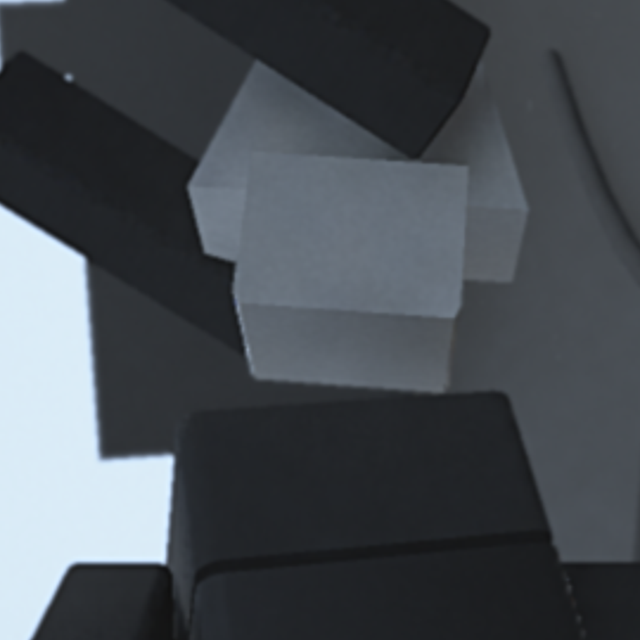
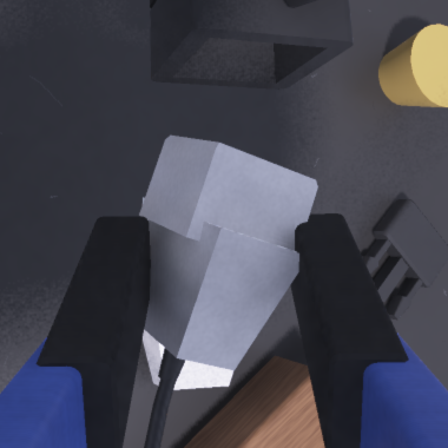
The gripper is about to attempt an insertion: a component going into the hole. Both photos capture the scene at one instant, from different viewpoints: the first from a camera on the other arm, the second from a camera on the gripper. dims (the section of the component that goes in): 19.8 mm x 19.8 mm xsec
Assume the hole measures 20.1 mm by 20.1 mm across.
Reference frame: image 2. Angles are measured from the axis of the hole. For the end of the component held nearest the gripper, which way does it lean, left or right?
left
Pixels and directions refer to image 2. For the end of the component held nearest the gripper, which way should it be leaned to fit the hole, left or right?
right
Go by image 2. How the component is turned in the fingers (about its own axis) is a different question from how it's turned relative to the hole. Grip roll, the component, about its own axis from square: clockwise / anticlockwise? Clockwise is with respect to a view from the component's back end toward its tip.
clockwise
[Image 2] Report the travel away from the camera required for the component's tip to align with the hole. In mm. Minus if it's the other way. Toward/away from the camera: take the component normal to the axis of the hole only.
-4
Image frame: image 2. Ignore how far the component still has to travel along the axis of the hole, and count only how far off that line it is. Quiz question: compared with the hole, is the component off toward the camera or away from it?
Away from it
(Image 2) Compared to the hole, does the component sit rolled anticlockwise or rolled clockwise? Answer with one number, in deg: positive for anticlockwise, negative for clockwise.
-9.8
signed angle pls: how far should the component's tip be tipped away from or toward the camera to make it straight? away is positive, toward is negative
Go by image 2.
+5.4°
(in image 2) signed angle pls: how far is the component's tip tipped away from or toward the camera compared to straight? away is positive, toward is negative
-5.4°
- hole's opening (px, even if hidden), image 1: [328, 494]
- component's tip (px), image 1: [347, 350]
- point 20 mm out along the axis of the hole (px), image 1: [292, 313]
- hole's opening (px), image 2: [246, 63]
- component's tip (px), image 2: [240, 156]
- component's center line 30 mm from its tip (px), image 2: [182, 331]
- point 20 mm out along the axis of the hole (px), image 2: [252, 180]
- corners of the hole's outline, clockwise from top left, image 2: [209, 37], [327, 47], [275, 83], [172, 76]
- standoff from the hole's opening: 15 mm
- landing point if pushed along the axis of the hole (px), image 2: [236, 71]
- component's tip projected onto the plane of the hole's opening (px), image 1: [379, 489]
